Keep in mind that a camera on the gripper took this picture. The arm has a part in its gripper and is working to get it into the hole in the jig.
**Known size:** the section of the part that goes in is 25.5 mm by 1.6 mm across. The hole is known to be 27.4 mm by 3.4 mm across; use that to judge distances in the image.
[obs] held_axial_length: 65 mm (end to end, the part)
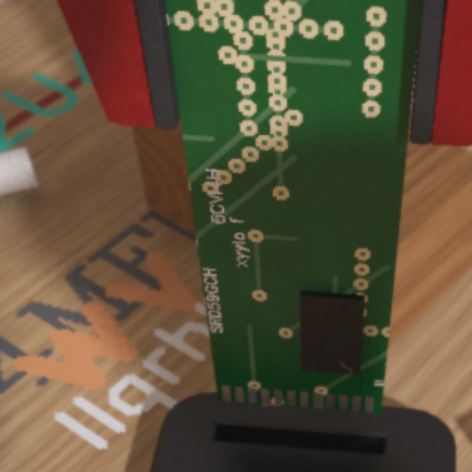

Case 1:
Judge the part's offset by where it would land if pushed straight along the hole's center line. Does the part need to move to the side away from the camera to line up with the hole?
No
